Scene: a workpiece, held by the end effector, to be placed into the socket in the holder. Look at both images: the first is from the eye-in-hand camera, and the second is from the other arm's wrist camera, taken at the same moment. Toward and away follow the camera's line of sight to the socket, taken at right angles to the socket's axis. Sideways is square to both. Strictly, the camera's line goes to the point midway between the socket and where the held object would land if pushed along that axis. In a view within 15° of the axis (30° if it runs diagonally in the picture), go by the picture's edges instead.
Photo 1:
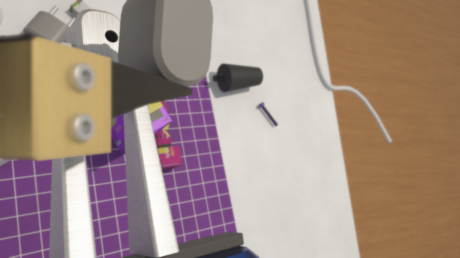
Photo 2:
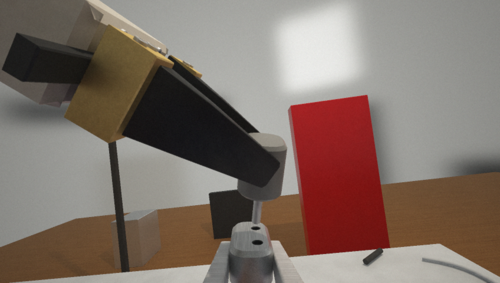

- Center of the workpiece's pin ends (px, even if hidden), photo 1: (125, 50)
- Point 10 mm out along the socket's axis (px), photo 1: (122, 47)
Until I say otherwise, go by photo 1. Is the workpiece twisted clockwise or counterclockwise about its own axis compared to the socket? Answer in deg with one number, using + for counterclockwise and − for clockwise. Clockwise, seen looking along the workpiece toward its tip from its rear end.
-4
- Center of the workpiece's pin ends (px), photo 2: (256, 212)
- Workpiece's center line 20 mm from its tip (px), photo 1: (151, 41)
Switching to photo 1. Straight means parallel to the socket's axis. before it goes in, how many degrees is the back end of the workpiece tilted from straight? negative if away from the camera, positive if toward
+7°
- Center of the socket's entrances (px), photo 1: (113, 56)
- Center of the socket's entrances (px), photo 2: (256, 234)
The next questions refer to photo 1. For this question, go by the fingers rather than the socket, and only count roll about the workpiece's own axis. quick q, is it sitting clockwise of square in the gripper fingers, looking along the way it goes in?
yes
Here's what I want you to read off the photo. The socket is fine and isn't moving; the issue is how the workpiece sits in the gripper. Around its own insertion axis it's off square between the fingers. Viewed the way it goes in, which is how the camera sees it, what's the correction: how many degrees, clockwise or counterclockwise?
4 degrees counterclockwise
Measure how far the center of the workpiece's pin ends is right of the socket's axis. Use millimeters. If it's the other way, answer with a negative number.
1.7
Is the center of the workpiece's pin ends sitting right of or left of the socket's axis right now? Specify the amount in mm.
1.7 mm right
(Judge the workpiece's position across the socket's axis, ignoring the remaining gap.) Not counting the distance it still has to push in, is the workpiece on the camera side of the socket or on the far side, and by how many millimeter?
On the camera side, 2.1 mm.
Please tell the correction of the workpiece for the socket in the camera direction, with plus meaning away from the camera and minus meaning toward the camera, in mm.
+2.1 mm
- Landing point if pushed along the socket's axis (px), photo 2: (256, 236)
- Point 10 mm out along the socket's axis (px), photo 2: (256, 217)
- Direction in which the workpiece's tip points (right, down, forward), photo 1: [-0.68, 0.00, 0.74]
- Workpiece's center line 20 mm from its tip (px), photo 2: (260, 179)
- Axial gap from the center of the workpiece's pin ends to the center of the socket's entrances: 13.5 mm
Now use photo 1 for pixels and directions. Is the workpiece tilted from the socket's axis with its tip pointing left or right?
Left
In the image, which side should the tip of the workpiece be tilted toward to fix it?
Right
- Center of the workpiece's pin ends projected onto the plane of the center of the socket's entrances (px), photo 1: (114, 62)
